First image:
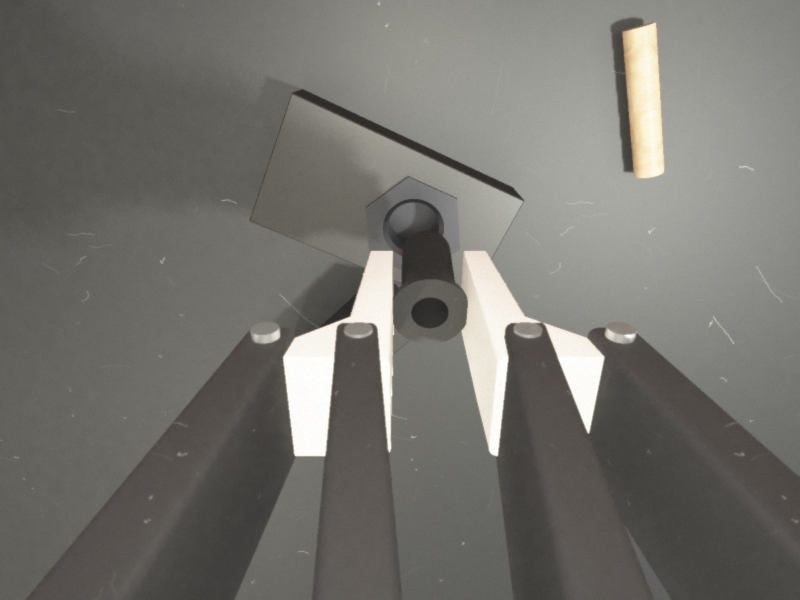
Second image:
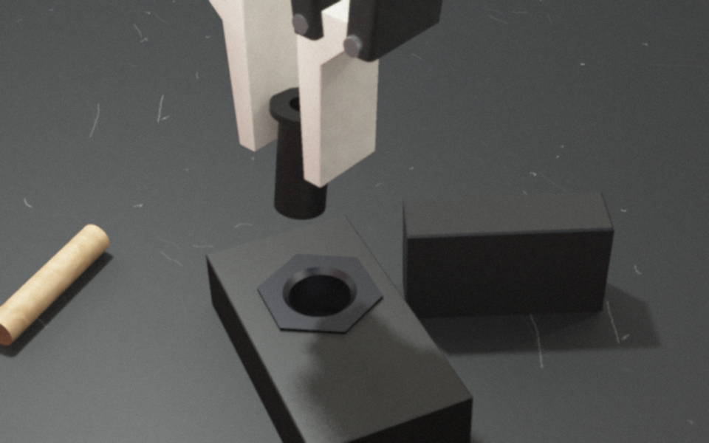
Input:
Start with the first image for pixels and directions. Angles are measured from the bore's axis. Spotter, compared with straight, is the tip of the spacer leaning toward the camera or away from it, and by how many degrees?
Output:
Toward the camera, 8°

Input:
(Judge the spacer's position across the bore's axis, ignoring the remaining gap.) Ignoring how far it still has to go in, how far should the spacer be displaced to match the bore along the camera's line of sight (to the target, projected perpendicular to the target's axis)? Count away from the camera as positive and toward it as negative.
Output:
+2.5 mm

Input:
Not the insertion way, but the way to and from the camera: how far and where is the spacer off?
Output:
2.5 mm too close to the camera

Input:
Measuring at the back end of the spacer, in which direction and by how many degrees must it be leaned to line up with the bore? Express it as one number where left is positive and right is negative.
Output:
-2°

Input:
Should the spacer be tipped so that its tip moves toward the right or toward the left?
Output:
Its tip should move toward the left.

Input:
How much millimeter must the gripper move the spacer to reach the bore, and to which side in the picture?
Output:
3.1 mm to the left

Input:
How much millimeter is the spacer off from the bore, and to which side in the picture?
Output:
3.1 mm to the right

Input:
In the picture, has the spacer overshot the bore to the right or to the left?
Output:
It has overshot to the right.
